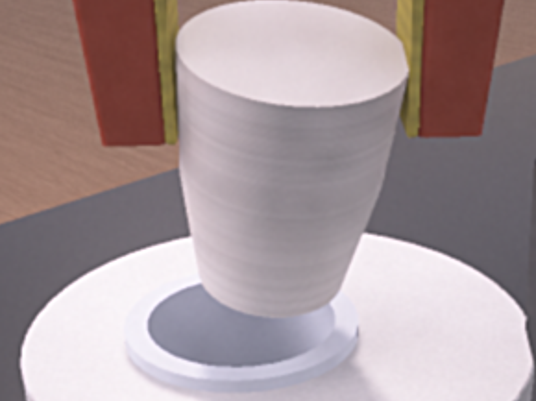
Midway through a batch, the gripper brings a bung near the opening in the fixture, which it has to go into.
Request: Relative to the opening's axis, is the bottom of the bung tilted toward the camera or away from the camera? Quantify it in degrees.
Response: 12° away
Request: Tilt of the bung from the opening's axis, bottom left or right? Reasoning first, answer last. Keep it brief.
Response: Bottom at (270, 270)
30 mm back along its center line: (287, 111)
If it were straight, that would be at (265, 95)
The difference has a component of 19.8 px right
At about 6.57 px/mm, that's 19.8 / 6.57 = 3.0 mm
Its upper end leans asin(3.0 / 30) = 6° that way, so its bottom points left
Answer: left
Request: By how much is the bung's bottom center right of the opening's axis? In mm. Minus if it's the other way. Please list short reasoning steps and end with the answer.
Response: Bottom at (270, 270), opening at (241, 318)
Gap along the axis ≈ 9.1 mm
Pushed straight in, it lands at (272, 317)
Its miss has a component of 30.9 px right
Scale that way ≈ 5.77 px/mm
Offset = 30.9 / 5.77 = 5.4 mm
Answer: 5.4
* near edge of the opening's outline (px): (241, 367)
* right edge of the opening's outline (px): (335, 314)
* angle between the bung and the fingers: 13°
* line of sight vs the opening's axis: 62°
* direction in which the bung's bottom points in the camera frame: [-0.08, 0.75, 0.65]
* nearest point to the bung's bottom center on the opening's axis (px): (239, 271)
